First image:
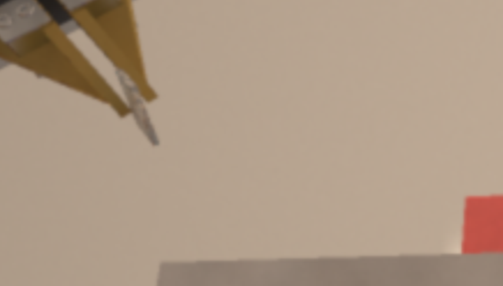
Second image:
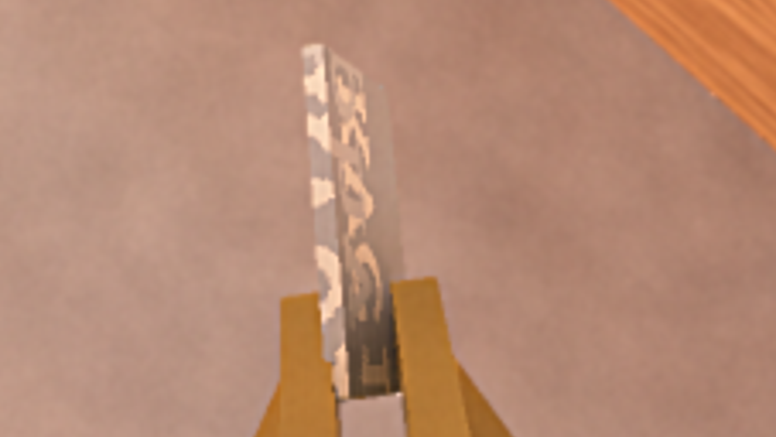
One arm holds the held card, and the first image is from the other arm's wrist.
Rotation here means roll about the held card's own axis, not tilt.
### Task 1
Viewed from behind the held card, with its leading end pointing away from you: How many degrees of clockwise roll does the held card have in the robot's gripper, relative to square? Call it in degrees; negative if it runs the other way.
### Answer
-16
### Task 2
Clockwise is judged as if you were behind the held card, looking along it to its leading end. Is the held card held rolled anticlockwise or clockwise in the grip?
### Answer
anticlockwise
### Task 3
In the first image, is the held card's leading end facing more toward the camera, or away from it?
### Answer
toward
